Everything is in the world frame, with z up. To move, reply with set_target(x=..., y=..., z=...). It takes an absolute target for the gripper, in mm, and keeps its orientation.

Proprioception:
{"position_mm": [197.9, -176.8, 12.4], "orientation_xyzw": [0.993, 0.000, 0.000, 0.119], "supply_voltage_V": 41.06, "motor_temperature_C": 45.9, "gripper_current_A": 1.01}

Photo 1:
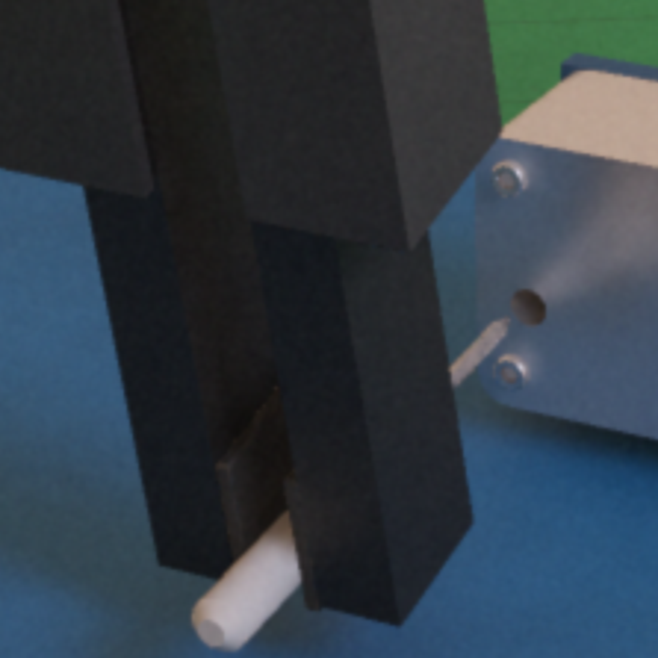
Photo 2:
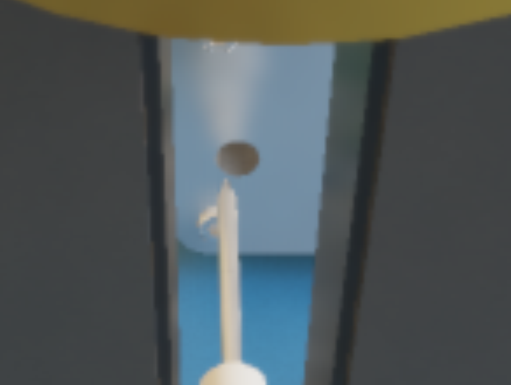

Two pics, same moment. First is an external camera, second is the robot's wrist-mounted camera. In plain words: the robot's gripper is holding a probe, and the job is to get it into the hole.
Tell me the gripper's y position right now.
-176.8
